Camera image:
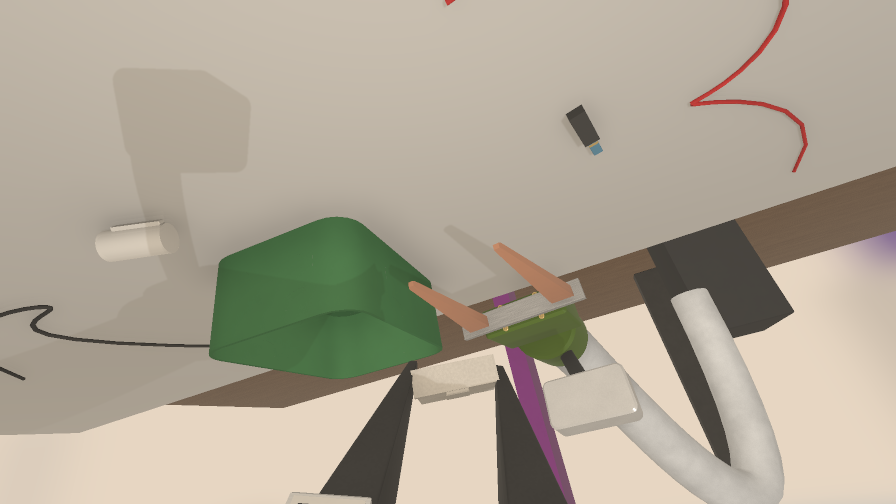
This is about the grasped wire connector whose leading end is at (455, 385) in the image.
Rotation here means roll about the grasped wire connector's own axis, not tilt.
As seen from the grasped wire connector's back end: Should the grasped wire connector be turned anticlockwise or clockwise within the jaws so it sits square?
Clockwise

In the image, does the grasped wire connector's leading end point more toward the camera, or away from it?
Away

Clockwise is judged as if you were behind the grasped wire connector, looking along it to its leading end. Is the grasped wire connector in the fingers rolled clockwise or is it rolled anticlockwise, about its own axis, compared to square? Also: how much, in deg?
14° anticlockwise
